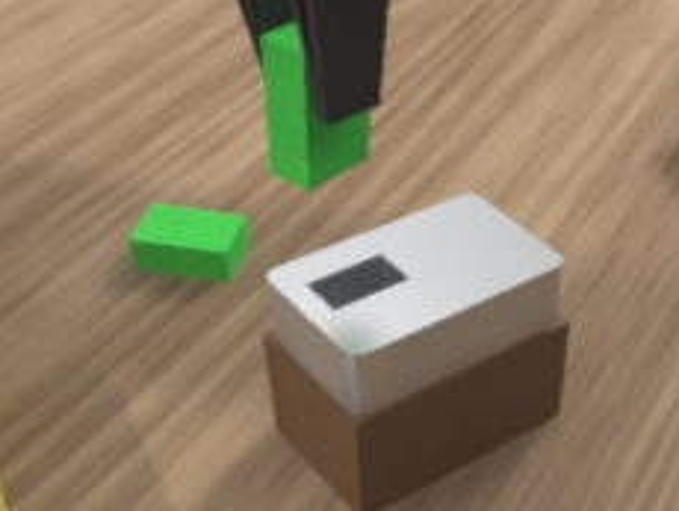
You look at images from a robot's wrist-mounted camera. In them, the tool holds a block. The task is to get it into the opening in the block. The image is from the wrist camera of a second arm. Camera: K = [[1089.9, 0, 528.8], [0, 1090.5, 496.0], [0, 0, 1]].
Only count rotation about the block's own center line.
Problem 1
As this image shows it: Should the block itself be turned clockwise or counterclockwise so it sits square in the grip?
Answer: clockwise

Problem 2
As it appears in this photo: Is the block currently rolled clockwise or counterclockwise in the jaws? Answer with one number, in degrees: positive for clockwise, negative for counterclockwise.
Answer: -16

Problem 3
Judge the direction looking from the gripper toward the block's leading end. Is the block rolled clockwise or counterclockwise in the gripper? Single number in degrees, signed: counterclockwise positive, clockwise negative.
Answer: 16

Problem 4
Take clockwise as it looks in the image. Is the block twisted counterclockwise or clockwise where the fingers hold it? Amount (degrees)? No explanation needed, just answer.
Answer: counterclockwise, 16°
